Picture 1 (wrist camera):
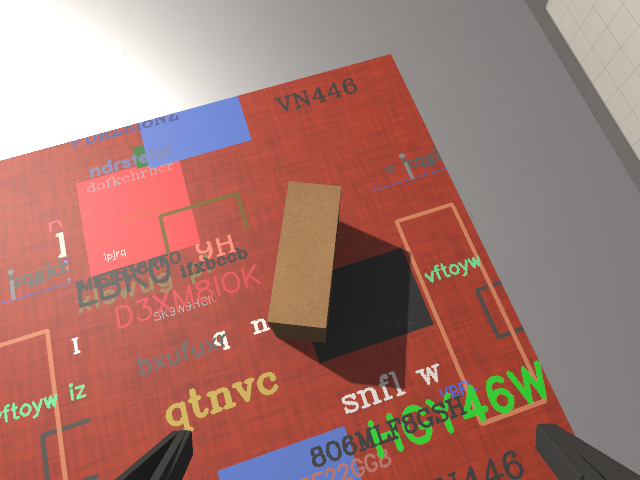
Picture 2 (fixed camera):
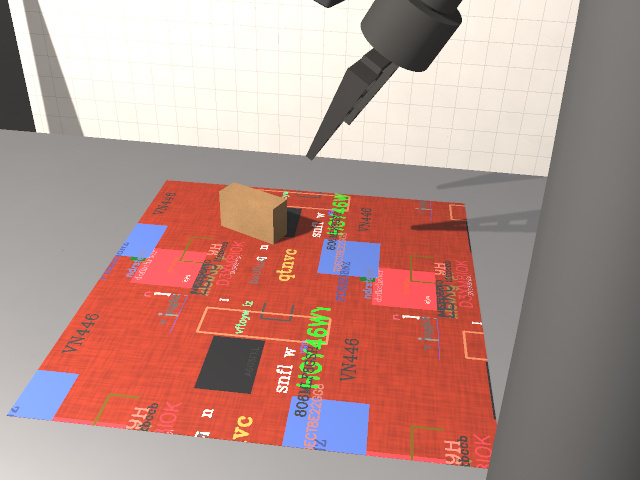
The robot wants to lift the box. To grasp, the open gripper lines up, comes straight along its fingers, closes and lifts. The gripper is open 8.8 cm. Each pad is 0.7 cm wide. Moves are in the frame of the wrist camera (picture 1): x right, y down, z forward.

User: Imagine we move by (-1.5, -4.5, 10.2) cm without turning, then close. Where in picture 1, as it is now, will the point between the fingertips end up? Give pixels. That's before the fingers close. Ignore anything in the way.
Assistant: (311, 252)

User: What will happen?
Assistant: It's held firmly, and lifts cleanly.

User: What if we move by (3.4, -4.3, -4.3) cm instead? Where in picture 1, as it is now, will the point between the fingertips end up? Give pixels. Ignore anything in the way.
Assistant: (592, 290)

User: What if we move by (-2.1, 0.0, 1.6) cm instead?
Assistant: (287, 415)
